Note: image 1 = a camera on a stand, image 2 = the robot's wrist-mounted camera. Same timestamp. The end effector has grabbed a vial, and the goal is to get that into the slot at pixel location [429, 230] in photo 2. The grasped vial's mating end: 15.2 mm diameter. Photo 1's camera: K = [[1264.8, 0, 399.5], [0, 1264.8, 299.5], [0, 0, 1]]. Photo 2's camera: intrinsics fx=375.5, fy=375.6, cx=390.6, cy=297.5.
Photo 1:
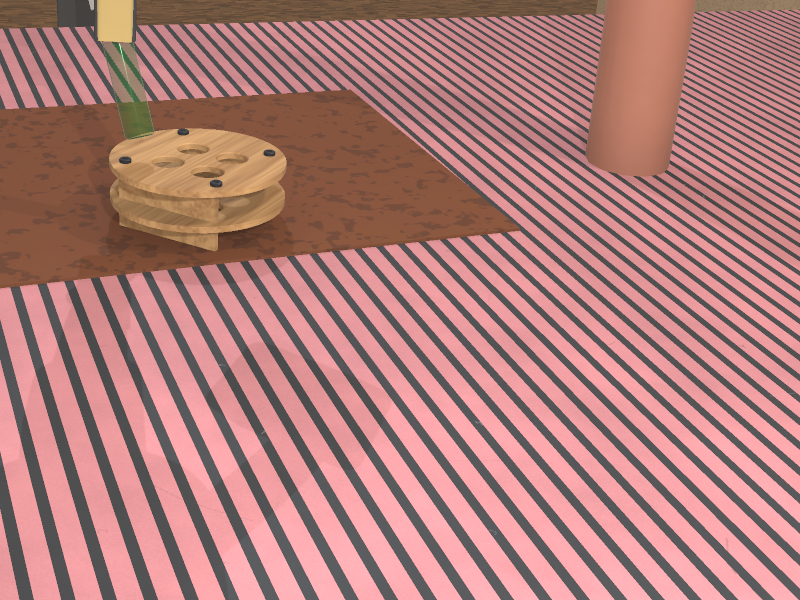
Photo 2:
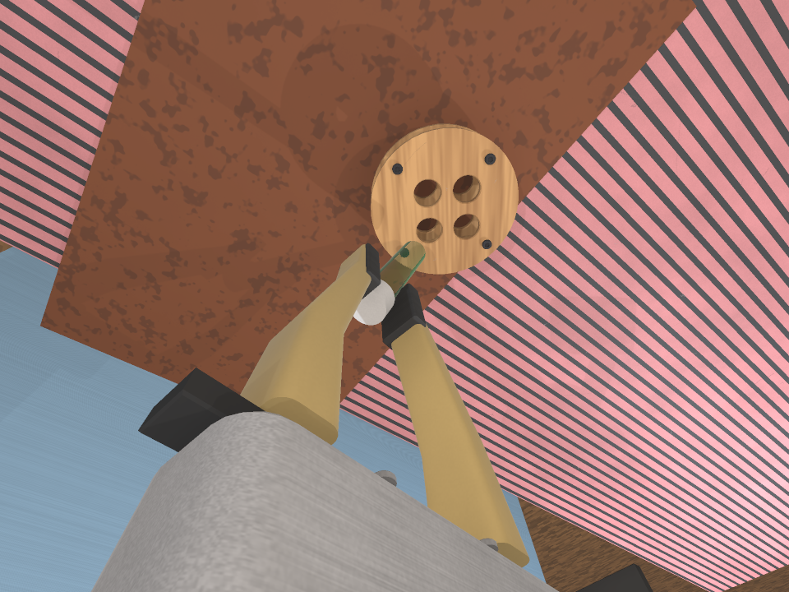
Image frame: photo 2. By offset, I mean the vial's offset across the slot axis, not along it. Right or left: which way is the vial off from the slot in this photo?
It's off to the left.
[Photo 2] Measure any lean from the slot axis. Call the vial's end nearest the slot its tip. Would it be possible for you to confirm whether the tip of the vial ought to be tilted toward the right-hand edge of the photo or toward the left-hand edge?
It ought to be tilted toward the left-hand edge.
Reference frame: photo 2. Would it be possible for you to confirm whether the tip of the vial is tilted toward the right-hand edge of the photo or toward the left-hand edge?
It is tilted toward the right-hand edge.
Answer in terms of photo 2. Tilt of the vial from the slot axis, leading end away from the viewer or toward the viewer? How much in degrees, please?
away, 11°
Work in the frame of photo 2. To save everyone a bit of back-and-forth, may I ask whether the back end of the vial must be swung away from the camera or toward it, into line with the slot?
Away
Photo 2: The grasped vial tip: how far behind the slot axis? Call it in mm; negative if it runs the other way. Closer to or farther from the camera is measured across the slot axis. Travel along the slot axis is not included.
5
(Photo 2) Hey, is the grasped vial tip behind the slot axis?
yes
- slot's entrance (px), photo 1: (167, 161)
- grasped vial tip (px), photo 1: (140, 136)
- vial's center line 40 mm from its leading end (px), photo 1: (121, 58)
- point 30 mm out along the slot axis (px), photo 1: (167, 106)
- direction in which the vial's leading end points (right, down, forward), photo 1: [0.19, 0.96, 0.21]
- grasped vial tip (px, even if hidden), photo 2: (414, 252)
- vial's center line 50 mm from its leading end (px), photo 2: (387, 283)
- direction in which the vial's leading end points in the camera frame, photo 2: [0.32, -0.42, 0.85]
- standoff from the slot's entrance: 13 mm
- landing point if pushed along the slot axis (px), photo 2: (412, 244)
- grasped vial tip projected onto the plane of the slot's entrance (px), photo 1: (140, 161)
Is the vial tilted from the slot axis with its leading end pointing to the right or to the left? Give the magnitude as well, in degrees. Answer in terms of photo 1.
right, 13°
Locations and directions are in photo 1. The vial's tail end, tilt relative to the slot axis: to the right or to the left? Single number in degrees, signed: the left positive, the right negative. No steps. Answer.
13
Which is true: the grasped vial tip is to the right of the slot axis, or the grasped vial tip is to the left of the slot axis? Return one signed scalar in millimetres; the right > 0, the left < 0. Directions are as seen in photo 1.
-14
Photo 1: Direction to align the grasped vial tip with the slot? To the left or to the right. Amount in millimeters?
right, 14 mm
